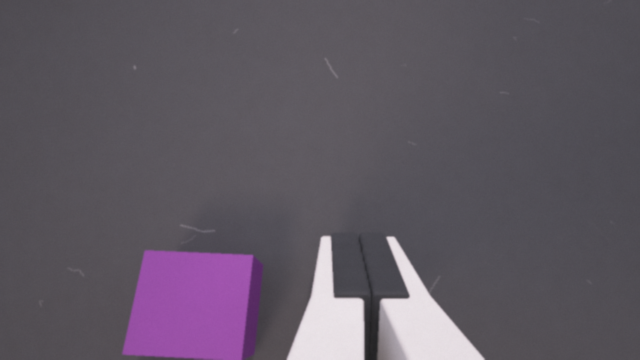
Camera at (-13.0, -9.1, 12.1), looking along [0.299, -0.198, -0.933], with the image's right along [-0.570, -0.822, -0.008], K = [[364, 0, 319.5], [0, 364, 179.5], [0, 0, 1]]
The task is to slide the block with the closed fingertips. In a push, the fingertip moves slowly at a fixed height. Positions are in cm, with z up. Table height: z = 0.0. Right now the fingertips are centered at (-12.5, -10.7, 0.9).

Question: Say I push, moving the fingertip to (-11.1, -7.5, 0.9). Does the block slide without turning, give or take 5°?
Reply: Yes.

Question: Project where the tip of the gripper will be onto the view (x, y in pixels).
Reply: (244, 297)

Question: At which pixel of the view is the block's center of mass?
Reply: (201, 304)
